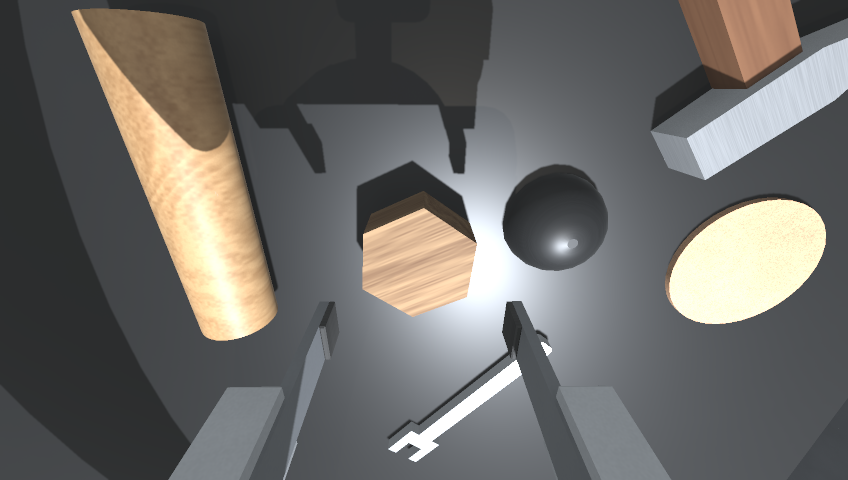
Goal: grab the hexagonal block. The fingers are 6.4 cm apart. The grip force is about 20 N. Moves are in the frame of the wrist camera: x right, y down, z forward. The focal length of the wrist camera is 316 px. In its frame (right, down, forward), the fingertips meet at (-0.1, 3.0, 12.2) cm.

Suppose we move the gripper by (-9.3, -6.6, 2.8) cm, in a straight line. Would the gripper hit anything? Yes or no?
Yes

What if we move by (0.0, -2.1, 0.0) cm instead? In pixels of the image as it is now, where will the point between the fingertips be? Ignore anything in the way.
(420, 263)

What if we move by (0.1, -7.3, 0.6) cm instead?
(424, 131)

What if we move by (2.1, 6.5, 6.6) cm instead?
(458, 400)

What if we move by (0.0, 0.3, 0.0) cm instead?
(420, 324)

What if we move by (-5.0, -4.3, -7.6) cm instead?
(71, 146)

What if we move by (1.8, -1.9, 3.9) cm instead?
(456, 260)

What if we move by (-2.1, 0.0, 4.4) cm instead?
(381, 296)
